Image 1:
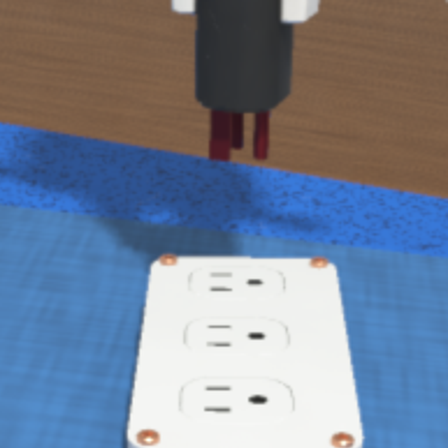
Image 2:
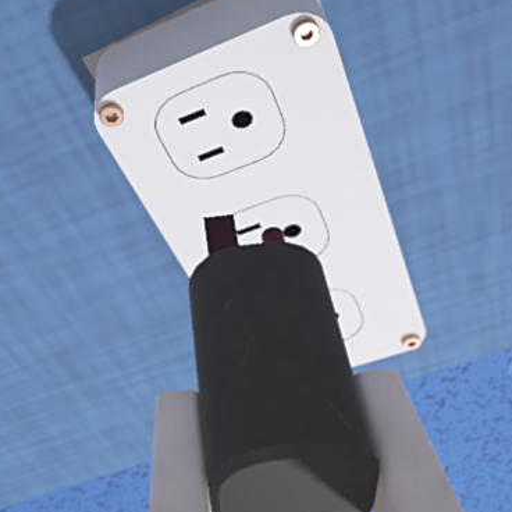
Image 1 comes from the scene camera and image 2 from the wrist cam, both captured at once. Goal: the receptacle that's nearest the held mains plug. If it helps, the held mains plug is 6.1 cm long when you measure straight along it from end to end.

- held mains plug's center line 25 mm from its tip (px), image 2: [261, 326]
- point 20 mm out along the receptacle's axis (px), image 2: [229, 177]
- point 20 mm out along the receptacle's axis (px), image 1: [238, 222]
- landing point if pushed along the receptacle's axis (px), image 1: [239, 282]
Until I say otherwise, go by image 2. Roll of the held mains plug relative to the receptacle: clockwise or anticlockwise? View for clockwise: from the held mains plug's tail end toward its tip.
clockwise
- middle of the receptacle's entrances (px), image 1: [236, 282]
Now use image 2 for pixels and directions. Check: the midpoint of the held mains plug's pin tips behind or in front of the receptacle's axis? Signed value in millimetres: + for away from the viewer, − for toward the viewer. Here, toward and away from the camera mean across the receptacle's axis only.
-0.1
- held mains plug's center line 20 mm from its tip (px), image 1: [243, 90]
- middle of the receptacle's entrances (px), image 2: [220, 128]
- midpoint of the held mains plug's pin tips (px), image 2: [244, 236]
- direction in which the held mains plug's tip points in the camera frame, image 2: [-0.04, -0.70, 0.72]
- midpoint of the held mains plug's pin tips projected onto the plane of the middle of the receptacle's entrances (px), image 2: [223, 127]
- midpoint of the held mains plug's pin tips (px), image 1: [242, 156]
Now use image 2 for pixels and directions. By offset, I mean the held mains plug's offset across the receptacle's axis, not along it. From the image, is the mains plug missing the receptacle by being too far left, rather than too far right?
No
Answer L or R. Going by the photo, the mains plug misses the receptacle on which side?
R
